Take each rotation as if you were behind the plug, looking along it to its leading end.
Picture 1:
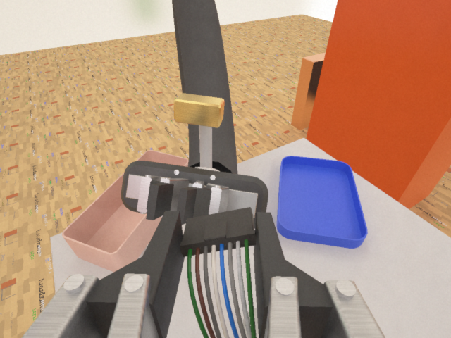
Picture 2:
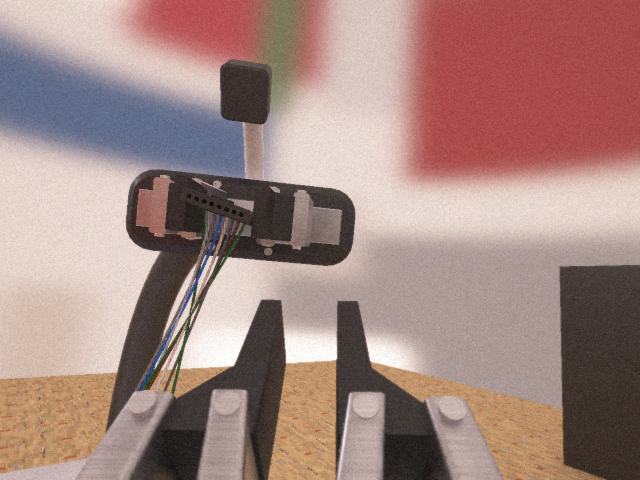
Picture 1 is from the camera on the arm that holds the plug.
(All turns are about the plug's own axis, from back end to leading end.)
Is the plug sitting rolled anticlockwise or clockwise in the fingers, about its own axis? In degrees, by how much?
Anticlockwise, 14°

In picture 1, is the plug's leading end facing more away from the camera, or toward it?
Away

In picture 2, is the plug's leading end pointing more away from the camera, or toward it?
Toward
